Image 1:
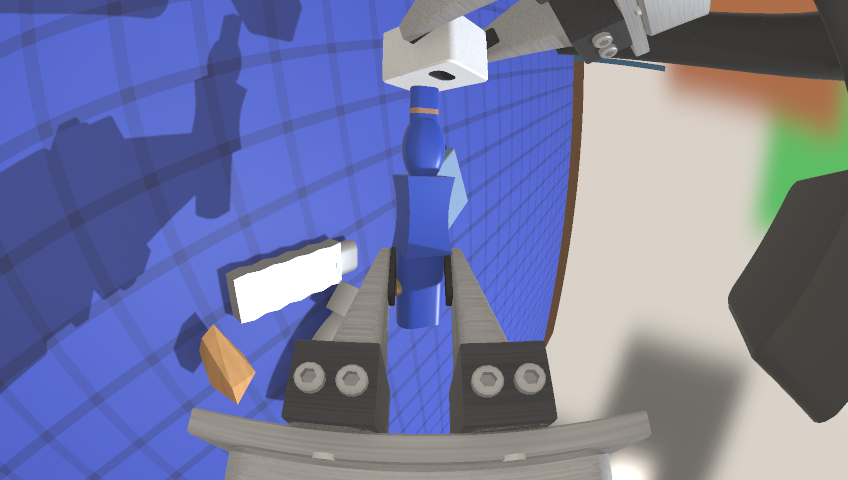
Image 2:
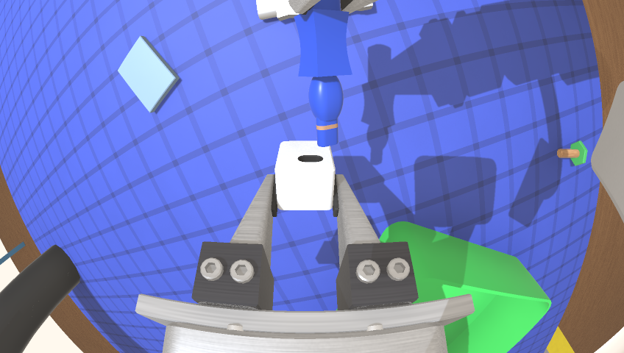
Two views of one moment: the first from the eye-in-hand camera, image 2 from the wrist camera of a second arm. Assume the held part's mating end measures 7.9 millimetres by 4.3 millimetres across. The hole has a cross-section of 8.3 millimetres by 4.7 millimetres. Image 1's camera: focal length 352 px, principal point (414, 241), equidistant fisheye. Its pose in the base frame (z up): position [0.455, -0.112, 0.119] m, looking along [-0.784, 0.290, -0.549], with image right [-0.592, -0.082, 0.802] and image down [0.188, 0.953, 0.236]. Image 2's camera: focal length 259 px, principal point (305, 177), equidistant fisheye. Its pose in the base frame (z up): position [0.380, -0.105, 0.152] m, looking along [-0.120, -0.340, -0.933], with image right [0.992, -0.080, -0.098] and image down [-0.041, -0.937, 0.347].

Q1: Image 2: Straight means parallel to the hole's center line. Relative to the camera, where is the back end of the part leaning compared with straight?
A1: Away from the camera

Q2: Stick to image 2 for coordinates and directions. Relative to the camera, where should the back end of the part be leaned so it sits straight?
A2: Toward the camera

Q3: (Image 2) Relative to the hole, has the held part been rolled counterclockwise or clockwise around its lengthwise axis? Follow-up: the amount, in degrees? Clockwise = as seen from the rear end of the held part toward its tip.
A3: Counterclockwise, 28°

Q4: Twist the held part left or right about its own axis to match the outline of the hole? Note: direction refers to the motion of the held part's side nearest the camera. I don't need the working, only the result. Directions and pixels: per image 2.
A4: Left
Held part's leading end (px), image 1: (424, 87)

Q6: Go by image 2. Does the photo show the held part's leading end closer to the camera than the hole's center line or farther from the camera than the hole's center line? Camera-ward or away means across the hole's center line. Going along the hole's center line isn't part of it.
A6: Farther
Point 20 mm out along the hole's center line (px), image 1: (442, 144)
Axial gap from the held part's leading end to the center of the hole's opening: 5 mm
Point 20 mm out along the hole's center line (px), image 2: (310, 102)

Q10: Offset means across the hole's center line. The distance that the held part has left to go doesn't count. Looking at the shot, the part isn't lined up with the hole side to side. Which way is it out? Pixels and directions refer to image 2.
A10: Right

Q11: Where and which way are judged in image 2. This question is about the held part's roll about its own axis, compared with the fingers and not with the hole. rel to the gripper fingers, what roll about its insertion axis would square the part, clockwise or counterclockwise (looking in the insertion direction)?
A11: counterclockwise

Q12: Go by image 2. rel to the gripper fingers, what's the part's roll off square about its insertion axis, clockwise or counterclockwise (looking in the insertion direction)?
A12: clockwise
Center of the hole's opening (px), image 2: (310, 158)
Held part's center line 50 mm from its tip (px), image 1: (420, 269)
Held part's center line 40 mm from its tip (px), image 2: (321, 27)
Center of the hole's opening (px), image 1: (442, 75)
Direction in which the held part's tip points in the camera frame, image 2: [0.07, 0.90, 0.43]

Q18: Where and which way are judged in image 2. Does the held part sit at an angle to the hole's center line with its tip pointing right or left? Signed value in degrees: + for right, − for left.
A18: 4
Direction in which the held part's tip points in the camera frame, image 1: [0.02, -0.97, -0.22]
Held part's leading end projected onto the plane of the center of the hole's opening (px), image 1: (424, 70)
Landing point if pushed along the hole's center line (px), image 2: (327, 156)
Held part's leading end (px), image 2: (327, 144)
